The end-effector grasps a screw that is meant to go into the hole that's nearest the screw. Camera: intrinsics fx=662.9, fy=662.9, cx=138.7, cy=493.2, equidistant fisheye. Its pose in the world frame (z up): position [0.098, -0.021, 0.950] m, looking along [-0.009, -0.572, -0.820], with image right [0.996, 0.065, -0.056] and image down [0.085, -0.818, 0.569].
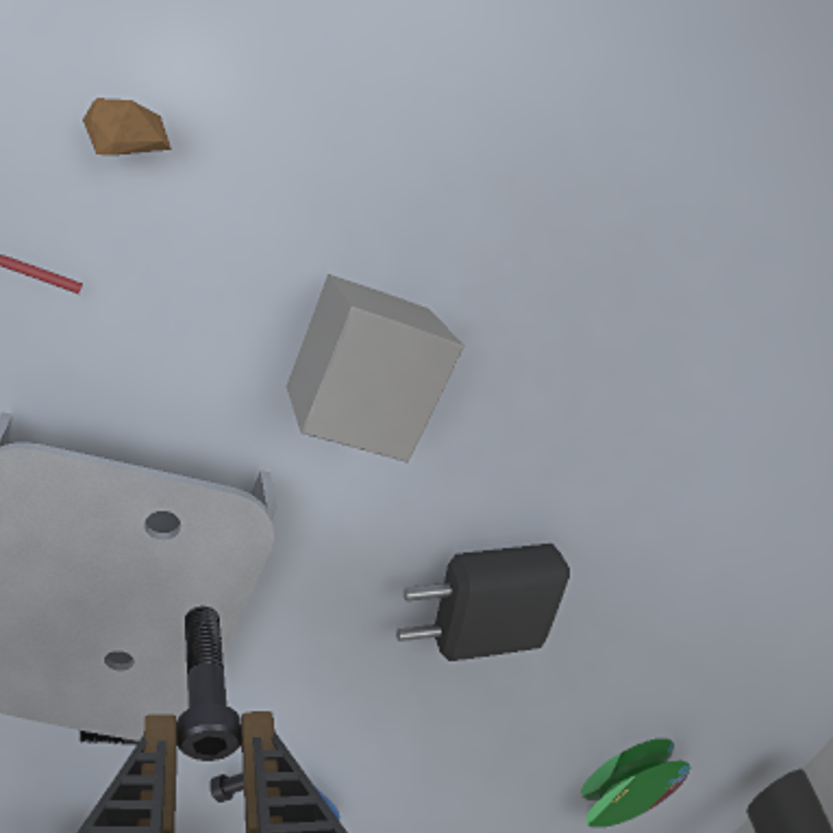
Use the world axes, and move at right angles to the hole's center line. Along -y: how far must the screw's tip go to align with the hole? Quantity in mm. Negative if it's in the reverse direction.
-1

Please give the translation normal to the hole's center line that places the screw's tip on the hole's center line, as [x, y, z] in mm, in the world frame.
[-9.9, 1.3, 0.0]

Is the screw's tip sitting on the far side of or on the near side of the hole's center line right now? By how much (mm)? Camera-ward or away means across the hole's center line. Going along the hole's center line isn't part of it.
2 mm to the far side

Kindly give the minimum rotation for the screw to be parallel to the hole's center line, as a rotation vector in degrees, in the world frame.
[0, -2, 0]

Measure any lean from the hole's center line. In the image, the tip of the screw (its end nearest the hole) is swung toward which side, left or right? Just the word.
left

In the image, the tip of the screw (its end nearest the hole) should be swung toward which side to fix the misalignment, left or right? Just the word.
right

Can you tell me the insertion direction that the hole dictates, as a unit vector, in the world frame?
[0.00, 0.00, -1.00]

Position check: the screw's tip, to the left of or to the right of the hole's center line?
Right

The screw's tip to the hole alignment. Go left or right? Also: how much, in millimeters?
10 mm left

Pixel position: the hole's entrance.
(162, 525)

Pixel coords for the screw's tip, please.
(201, 617)

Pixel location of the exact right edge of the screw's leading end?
(218, 617)

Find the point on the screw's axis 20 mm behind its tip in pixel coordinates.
(206, 686)

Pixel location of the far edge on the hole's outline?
(162, 539)

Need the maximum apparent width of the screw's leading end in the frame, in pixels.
34

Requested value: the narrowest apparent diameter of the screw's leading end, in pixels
24

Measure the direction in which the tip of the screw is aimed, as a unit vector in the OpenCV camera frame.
[0.02, -0.56, 0.82]

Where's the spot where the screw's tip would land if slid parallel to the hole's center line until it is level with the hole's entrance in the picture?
(199, 532)

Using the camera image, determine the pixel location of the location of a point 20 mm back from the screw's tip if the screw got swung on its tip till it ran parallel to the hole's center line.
(202, 686)
